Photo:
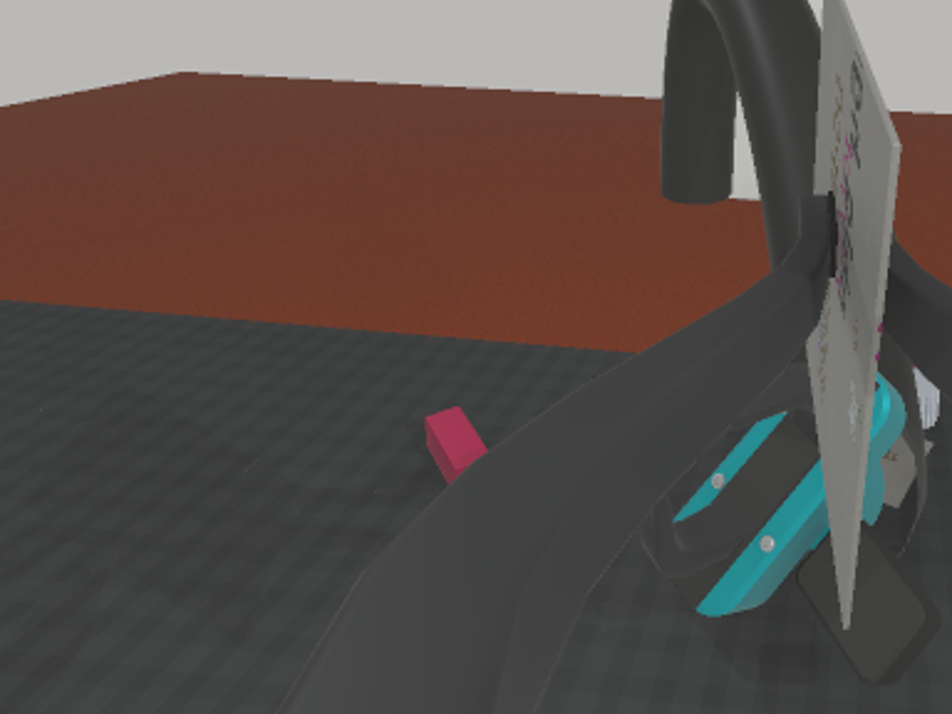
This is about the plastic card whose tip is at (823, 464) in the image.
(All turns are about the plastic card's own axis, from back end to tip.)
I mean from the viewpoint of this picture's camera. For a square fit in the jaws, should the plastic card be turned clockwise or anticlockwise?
clockwise
